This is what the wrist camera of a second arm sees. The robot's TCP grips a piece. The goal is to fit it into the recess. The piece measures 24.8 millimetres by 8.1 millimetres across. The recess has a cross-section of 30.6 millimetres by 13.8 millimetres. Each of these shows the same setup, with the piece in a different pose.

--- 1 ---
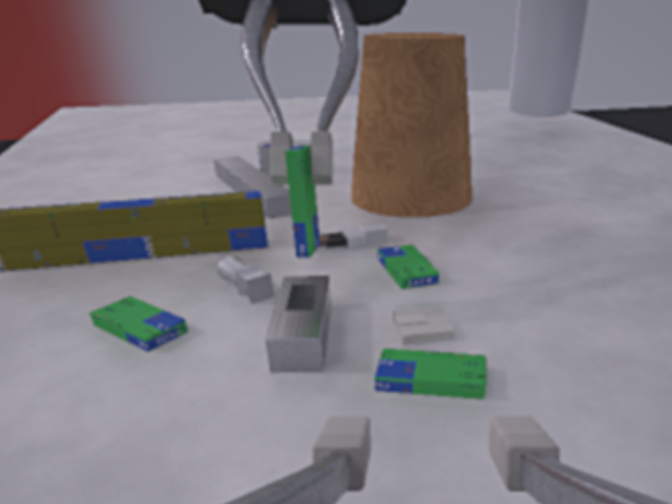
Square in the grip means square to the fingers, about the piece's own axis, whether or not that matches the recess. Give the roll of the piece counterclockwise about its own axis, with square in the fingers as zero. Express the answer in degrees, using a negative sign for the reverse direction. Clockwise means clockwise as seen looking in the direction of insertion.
-5
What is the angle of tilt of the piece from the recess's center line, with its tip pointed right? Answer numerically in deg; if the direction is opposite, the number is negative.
0

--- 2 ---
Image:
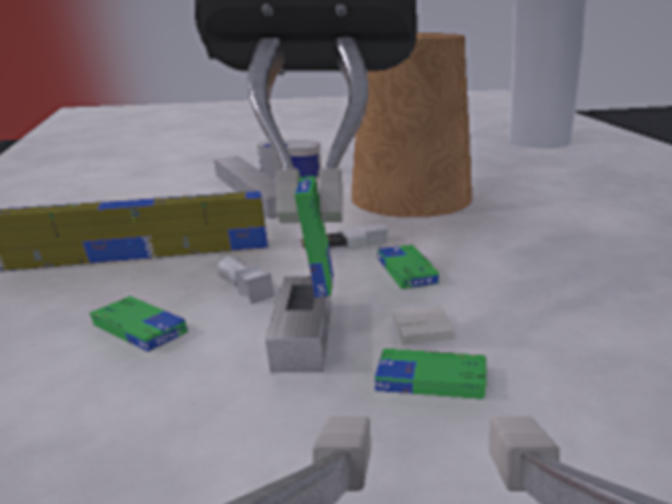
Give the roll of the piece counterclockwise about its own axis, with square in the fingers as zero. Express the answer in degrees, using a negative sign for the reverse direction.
0
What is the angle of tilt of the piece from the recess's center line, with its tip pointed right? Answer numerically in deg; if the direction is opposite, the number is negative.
6

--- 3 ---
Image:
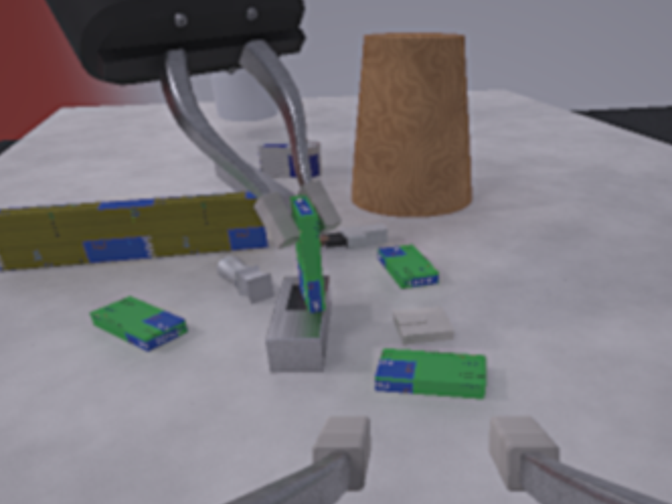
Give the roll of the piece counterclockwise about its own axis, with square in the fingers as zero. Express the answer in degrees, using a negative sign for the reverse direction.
-25
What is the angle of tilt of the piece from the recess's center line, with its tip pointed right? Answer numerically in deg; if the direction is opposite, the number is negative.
0

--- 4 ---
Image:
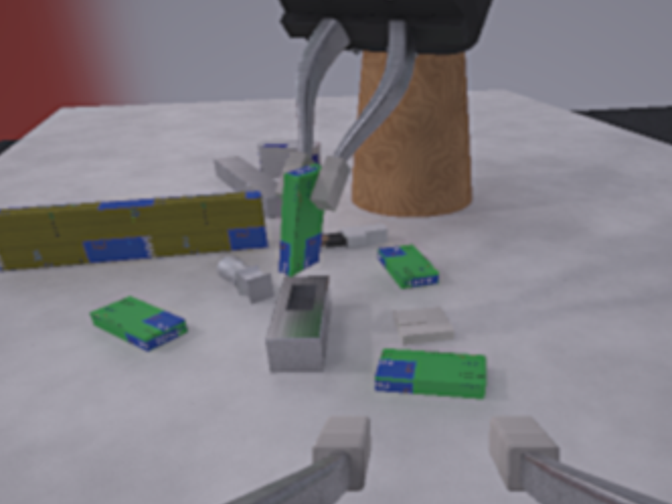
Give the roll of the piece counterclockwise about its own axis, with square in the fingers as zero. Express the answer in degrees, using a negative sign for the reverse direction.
0
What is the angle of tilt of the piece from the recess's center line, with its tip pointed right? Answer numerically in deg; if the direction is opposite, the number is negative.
-10

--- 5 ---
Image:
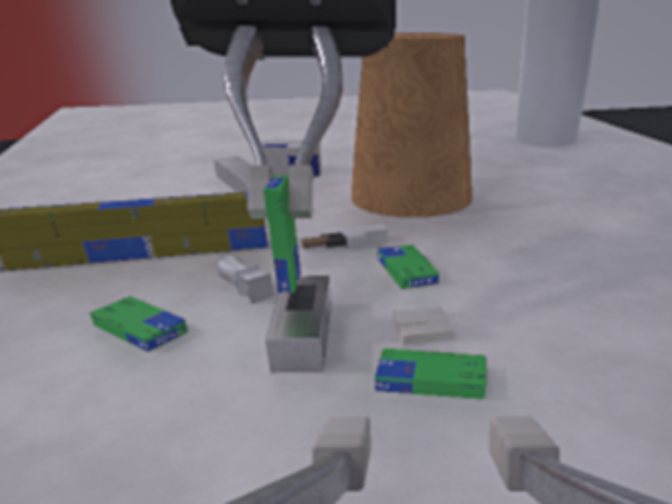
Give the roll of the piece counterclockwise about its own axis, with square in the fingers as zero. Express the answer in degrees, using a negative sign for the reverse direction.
0
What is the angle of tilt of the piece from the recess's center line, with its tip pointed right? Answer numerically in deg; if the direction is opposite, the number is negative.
1

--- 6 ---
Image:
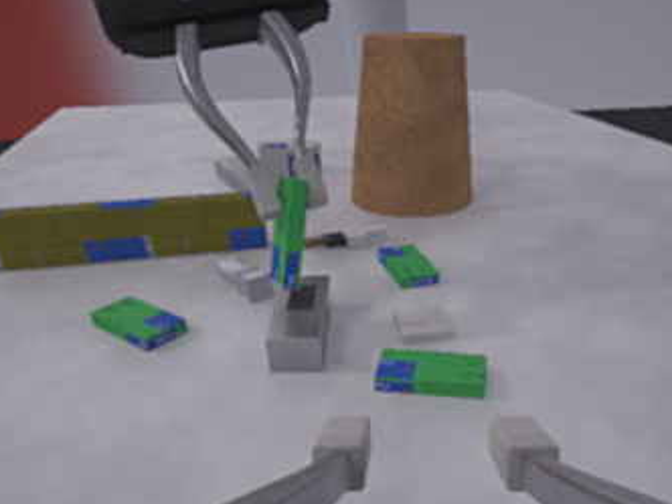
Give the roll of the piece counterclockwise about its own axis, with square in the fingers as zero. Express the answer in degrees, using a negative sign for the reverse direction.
3
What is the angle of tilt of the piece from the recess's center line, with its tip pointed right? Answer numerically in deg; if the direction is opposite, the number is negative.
-12

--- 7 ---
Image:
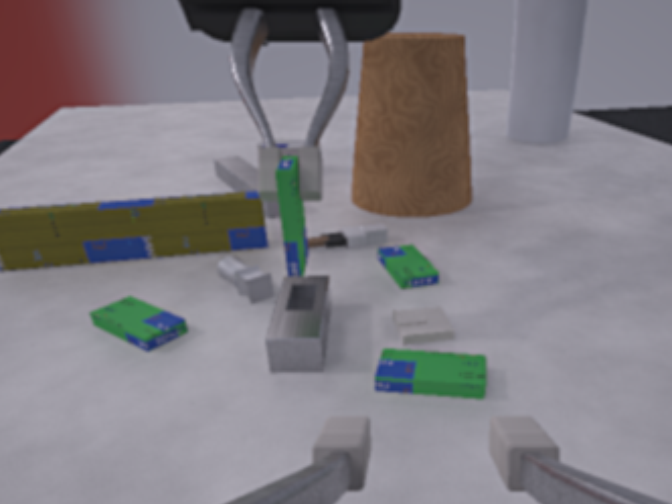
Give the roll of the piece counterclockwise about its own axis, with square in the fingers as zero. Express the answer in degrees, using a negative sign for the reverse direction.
0
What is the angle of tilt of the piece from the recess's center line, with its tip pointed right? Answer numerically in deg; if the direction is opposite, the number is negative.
0

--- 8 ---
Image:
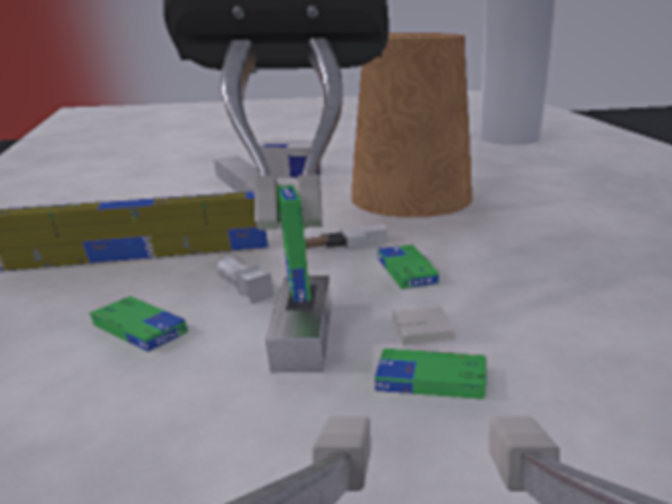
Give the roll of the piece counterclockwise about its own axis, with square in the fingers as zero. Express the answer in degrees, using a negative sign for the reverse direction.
10
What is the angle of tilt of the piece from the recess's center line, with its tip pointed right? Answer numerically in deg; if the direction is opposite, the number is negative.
0
